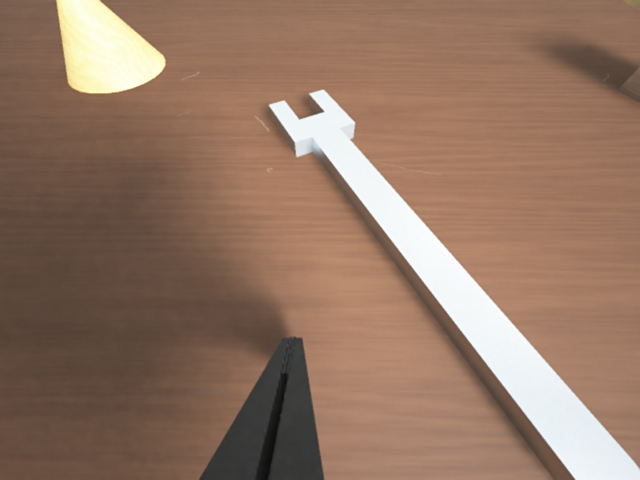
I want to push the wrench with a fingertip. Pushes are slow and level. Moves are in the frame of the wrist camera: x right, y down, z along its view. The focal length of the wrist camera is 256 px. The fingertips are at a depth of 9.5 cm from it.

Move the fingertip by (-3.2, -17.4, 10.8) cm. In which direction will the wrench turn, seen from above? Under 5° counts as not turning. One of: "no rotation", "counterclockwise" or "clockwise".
no rotation

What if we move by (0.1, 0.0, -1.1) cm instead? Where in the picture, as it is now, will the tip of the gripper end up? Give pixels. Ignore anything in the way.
(292, 368)

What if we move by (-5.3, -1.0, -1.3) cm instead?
(123, 340)
